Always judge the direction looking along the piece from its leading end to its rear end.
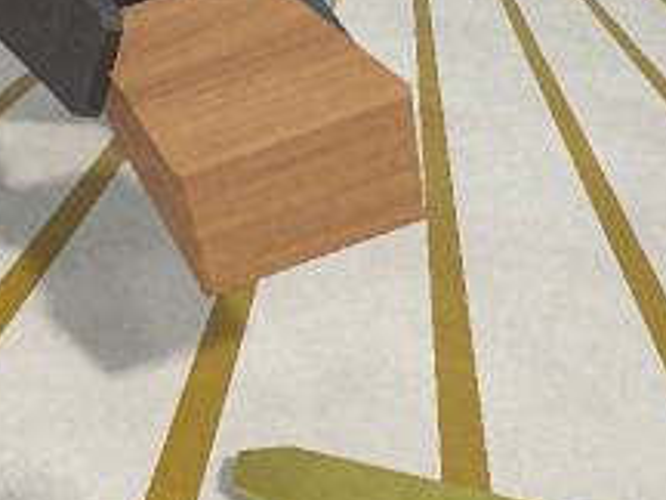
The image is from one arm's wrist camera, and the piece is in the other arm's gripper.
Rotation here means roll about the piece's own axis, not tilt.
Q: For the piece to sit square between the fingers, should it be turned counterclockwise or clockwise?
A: Clockwise

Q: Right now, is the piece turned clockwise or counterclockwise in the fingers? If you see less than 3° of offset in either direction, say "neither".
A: Counterclockwise
